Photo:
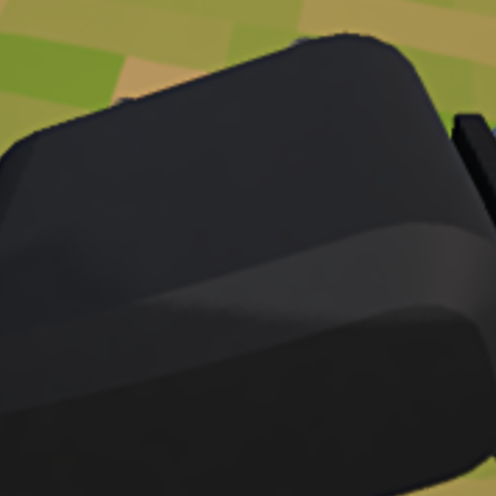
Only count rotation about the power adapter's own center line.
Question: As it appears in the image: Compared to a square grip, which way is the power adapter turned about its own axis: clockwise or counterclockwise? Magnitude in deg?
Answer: counterclockwise, 20 degrees
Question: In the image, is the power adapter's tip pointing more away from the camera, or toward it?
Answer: away
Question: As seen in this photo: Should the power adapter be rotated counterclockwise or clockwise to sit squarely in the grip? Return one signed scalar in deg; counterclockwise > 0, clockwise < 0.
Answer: -20
